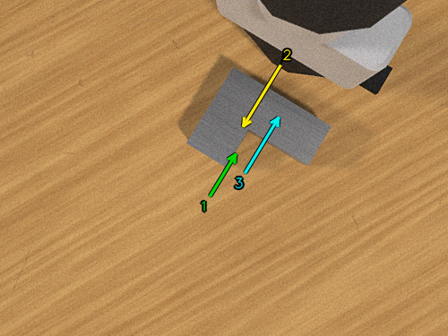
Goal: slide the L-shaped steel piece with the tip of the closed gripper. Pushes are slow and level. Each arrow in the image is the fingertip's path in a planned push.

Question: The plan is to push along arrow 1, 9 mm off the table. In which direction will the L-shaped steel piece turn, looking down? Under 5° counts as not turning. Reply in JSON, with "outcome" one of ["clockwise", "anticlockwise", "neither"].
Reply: {"outcome": "neither"}
